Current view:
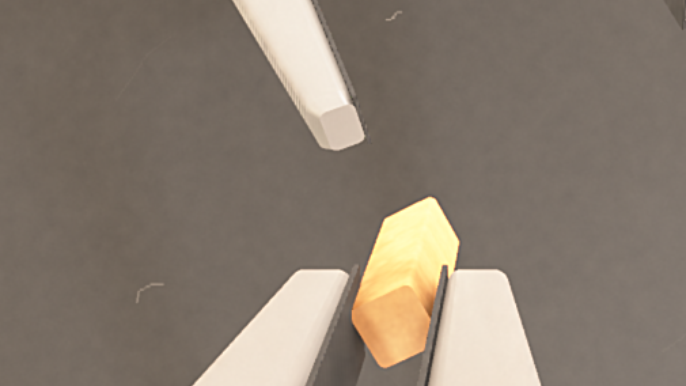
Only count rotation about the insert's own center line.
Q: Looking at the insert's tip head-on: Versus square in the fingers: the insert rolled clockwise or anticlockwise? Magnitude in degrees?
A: clockwise, 27 deg
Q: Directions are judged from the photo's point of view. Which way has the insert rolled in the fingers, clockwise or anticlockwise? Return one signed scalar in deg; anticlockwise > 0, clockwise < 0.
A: +27
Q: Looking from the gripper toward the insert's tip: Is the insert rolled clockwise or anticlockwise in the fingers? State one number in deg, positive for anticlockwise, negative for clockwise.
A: +27
